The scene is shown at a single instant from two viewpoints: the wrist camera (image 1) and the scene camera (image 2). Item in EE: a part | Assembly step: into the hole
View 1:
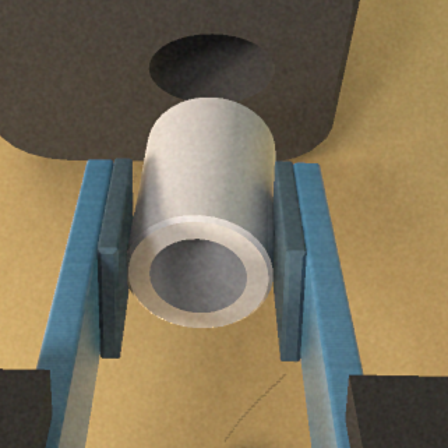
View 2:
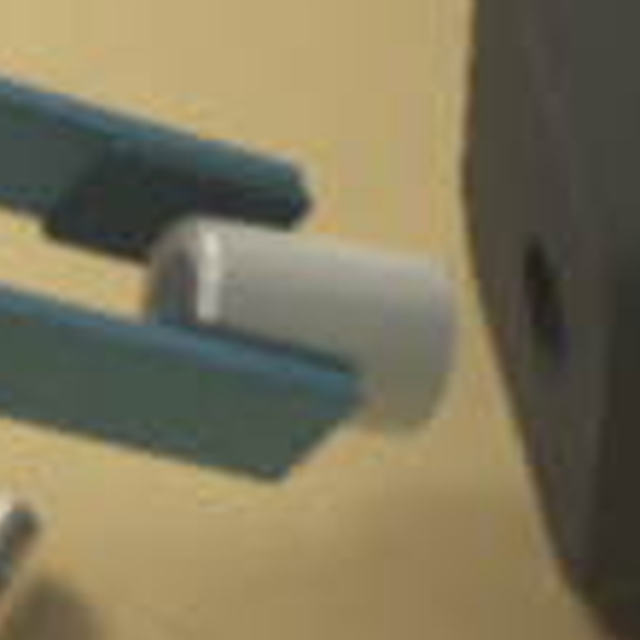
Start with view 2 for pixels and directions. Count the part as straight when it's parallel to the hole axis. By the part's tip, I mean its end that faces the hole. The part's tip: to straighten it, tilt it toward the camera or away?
Toward, by 19.9°.

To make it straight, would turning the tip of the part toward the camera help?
Yes

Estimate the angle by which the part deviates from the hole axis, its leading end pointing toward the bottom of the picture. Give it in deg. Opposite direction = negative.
17.1

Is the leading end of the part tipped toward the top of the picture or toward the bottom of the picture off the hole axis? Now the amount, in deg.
down, 17.1 deg
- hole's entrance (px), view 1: (211, 70)
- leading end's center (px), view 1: (211, 151)
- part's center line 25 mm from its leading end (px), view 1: (199, 266)
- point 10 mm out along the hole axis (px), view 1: (210, 128)
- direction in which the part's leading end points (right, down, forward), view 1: [0.07, -0.56, 0.82]
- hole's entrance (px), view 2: (547, 326)
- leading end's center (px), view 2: (412, 349)
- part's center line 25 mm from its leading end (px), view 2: (189, 310)
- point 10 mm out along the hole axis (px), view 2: (450, 342)
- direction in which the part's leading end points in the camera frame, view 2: [0.89, 0.16, 0.43]
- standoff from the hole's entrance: 13.9 mm
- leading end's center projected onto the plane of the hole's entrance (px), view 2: (547, 327)
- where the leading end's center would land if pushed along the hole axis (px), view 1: (212, 70)
